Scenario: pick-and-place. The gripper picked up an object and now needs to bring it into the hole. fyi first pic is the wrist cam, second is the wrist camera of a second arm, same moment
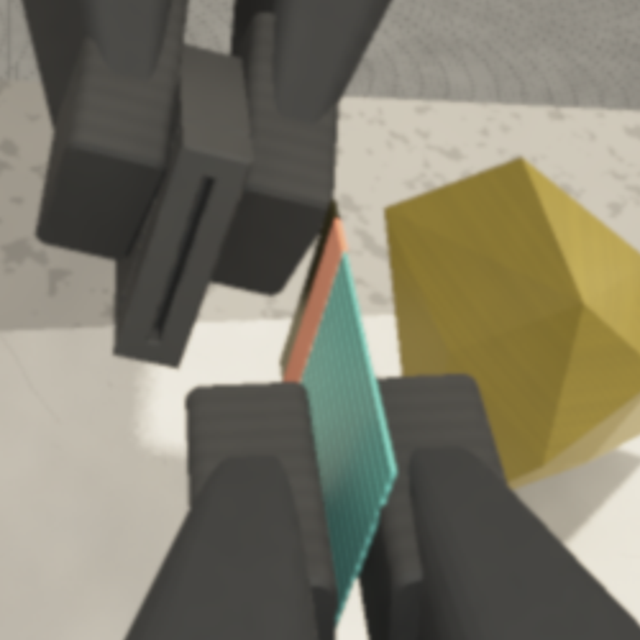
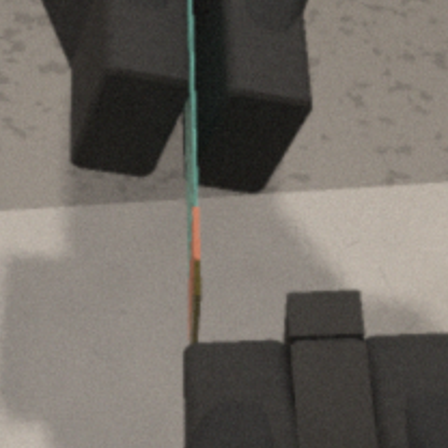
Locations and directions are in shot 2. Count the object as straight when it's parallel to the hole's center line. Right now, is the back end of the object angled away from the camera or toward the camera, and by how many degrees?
Toward the camera, 2 degrees
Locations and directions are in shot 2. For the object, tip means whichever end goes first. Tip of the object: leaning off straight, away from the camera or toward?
Away
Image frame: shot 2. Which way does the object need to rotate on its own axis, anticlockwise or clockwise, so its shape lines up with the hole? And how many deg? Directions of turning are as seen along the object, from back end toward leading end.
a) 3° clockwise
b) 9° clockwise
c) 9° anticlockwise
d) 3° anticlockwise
a
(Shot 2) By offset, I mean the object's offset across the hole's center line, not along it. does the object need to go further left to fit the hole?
no
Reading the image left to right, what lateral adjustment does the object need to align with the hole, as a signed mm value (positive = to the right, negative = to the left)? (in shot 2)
+12.4 mm
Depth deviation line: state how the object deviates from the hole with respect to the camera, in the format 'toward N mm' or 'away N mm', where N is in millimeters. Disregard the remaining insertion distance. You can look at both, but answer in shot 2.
toward 2.3 mm
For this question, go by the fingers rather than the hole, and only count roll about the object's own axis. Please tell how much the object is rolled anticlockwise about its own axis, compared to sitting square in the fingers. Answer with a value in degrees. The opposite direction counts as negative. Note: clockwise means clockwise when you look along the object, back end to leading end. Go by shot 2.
-15
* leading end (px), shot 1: (306, 283)
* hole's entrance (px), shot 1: (181, 263)
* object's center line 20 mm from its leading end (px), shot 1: (327, 399)
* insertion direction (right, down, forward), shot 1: [-0.05, -0.55, 0.84]
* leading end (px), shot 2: (195, 338)
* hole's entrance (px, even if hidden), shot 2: (315, 350)
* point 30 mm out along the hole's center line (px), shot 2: (295, 121)
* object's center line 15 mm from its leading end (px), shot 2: (192, 214)
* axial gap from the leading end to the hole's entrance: 1.1 mm
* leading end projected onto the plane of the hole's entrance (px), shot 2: (195, 347)
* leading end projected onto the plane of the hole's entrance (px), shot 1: (305, 277)
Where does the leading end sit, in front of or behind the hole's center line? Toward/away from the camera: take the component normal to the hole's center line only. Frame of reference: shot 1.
behind
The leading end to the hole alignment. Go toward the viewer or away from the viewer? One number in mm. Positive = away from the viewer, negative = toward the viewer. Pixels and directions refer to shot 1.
-3.2
